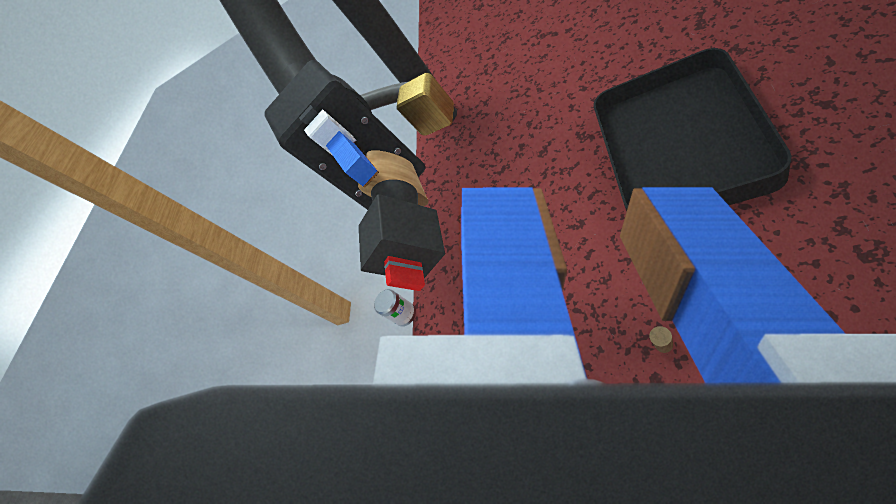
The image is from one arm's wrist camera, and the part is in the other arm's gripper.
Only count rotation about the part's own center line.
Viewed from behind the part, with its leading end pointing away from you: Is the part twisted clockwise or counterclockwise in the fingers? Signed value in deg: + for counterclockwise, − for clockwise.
-26

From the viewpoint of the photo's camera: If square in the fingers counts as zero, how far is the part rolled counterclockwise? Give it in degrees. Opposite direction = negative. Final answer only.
26
